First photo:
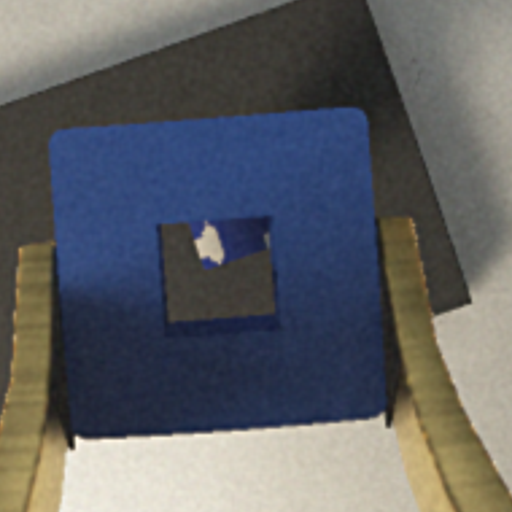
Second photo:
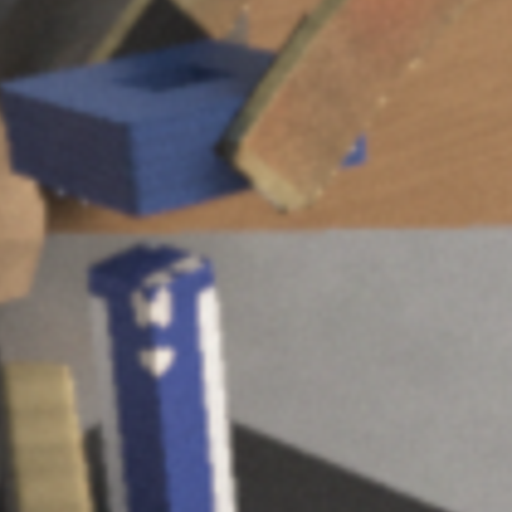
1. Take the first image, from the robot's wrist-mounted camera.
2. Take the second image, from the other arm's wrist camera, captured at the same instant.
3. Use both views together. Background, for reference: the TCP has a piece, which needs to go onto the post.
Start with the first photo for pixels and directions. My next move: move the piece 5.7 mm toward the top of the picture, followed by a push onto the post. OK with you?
No. Swing the piece's rear end 8° to the left and 3° toward the top of the picture, pivoting on its leading end. Turn it 14° anticlockwise, as seen from its rear end. Then make that move, and slide it straight on.
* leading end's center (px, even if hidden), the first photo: (217, 265)
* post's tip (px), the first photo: (233, 213)
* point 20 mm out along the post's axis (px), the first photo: (209, 216)
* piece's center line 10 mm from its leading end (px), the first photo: (218, 276)
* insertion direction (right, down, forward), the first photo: [0.18, 0.16, 0.97]
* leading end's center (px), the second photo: (182, 167)
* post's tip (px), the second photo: (148, 264)
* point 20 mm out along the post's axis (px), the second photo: (135, 115)
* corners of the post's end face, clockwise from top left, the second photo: (86, 268), (147, 237), (212, 260), (150, 291)
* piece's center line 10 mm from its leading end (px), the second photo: (174, 89)
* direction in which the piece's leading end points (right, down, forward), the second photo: [0.13, 0.98, 0.13]
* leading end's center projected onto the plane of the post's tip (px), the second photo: (190, 253)
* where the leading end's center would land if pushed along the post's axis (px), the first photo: (231, 259)
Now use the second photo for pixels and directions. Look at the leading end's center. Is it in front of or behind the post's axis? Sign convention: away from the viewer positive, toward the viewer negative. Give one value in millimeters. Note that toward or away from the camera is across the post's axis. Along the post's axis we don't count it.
+2.3
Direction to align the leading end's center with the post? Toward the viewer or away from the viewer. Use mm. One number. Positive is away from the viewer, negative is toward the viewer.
-2.3
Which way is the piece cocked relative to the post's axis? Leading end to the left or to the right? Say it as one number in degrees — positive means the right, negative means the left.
+1
